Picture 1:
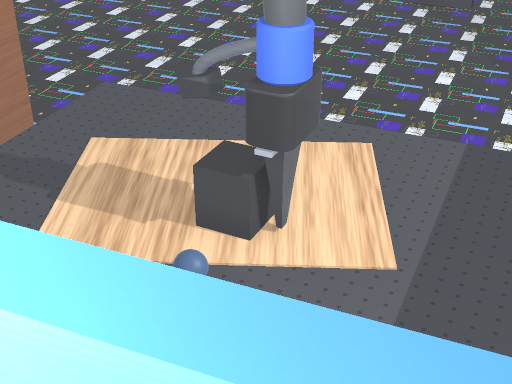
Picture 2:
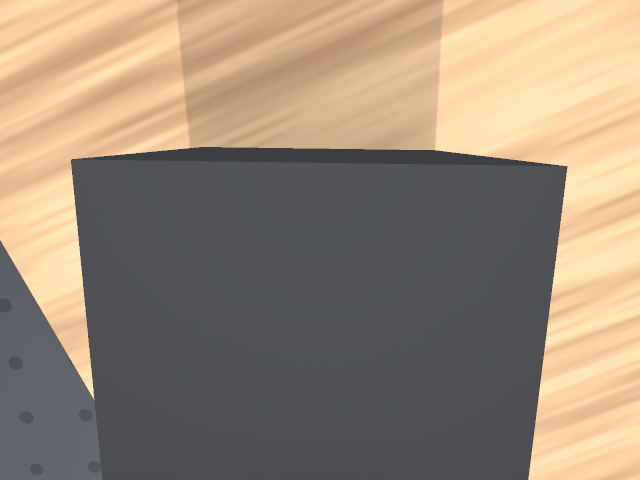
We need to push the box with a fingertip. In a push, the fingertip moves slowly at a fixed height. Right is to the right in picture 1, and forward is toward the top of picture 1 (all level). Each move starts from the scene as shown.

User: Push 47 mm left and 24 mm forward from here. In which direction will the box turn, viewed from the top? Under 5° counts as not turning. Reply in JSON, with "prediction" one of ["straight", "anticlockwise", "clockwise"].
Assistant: {"prediction": "straight"}

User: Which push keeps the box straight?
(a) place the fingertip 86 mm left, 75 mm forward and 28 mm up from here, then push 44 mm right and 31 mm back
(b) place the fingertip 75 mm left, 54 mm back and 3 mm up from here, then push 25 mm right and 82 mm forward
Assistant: (b)

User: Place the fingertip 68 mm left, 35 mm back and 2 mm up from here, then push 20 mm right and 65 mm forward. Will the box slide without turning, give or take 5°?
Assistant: Yes.

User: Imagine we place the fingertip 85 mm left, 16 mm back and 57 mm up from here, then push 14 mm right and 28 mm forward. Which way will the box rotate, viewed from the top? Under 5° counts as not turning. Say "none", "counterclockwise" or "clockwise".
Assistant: clockwise
